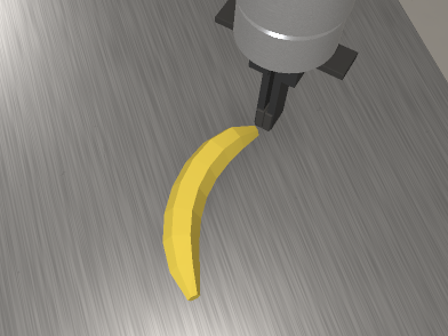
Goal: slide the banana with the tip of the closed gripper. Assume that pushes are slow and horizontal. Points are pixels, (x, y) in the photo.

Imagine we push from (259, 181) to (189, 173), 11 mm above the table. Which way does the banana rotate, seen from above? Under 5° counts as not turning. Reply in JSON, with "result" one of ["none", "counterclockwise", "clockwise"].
{"result": "counterclockwise"}
